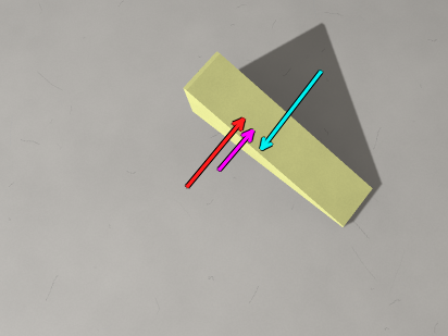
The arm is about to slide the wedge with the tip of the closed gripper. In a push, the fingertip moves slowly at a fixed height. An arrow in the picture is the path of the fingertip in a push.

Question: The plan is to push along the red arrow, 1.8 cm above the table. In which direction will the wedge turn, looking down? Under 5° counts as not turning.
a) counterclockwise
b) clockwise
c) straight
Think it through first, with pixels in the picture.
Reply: The push goes from (187, 186) to (242, 119).
In the picture, it goes mostly up.
The center of mass is at (259, 127). Projected to the push's height, it's at (259, 122).
The push's line passes left of the center of mass.
Pushing up, left of the center of mass, turns it clockwise.
Answer: b
